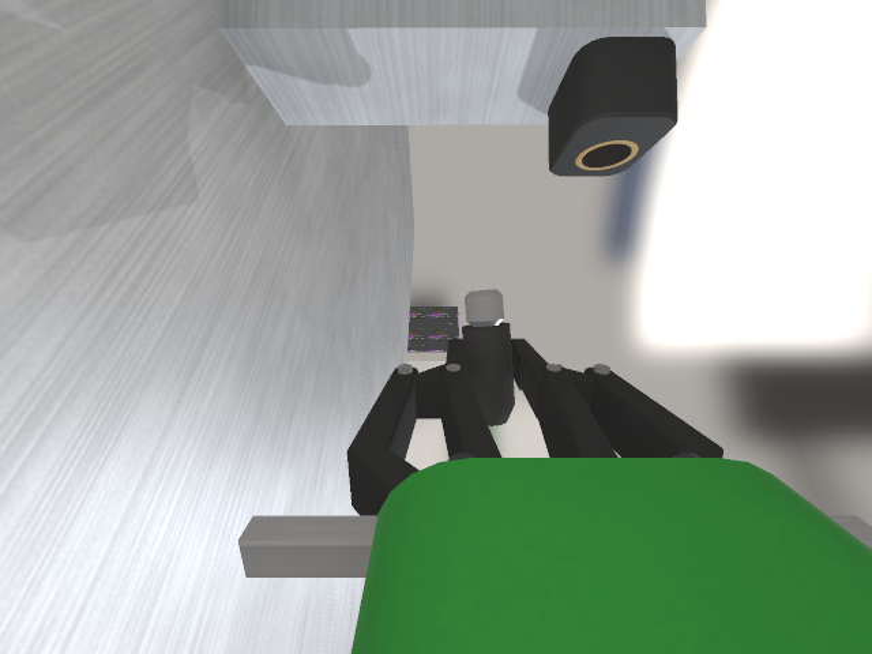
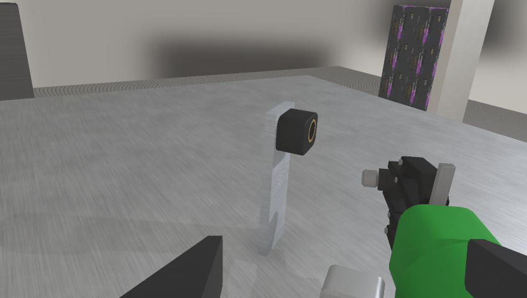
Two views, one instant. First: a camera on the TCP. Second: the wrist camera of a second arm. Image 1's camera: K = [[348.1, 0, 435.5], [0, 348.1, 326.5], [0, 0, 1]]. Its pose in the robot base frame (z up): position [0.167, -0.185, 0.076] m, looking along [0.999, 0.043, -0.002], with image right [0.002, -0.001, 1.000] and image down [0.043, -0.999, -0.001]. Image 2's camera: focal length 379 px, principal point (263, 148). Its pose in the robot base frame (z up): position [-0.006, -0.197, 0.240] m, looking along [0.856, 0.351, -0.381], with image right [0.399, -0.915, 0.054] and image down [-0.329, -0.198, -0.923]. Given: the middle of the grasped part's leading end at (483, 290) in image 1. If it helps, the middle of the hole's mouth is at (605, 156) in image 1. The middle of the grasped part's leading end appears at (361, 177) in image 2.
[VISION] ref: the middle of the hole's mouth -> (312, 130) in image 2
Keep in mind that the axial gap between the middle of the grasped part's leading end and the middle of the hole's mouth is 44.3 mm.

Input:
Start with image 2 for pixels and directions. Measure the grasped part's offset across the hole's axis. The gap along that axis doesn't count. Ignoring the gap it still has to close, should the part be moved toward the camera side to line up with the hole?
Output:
Yes

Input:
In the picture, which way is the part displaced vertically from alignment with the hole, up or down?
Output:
Down

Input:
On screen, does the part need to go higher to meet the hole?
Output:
Yes

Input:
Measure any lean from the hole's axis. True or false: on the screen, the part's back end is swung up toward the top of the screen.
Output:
True

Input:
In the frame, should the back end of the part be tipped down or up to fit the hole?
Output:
down

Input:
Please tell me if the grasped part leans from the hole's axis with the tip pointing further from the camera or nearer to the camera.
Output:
nearer

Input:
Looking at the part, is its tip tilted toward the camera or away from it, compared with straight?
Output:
toward
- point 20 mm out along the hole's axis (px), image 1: (607, 212)
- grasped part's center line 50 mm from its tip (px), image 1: (491, 412)
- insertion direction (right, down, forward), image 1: [0.00, -1.00, 0.04]
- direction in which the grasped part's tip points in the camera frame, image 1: [-0.09, -0.99, -0.09]
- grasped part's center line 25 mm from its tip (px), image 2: (391, 180)
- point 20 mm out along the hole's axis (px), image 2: (335, 135)
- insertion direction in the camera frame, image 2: [-0.92, -0.20, 0.35]
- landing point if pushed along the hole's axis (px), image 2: (313, 166)
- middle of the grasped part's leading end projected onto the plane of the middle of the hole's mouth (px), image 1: (482, 180)
